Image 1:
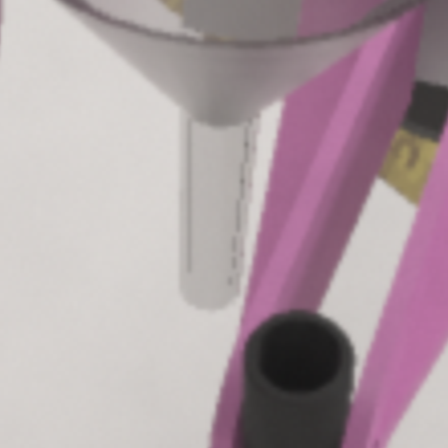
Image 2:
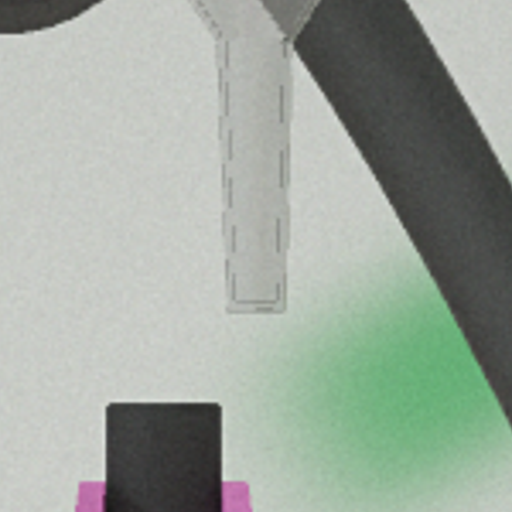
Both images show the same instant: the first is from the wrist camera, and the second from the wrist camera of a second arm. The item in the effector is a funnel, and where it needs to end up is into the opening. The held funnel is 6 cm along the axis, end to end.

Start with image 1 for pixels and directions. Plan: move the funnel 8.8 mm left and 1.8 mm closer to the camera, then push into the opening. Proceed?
No. That move goes the wrong way. Tilt the funnel's rear end 2.7° left and 6.2° closer to the camera, pivoting on its tip. Move the funnel 8.8 mm right and 1.8 mm closer to the camera. Then guide it straight in.

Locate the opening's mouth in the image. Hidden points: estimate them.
[299, 355]

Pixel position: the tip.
[209, 287]

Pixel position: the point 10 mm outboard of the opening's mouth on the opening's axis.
[301, 297]

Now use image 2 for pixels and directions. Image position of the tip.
[256, 311]

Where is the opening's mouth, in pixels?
[163, 403]

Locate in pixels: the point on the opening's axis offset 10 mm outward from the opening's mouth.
[163, 299]

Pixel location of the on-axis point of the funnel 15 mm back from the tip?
[255, 152]

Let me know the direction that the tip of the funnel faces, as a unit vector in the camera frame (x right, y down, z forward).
[0.02, 0.98, 0.20]

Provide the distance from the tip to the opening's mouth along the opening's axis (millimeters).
8.9

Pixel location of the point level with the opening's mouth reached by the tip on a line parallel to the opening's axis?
[255, 403]

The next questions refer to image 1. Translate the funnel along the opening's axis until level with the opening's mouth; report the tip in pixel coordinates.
[210, 338]

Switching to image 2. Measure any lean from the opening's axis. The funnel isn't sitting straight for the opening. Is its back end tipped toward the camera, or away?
Toward

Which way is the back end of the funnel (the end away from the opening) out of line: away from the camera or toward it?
Toward it
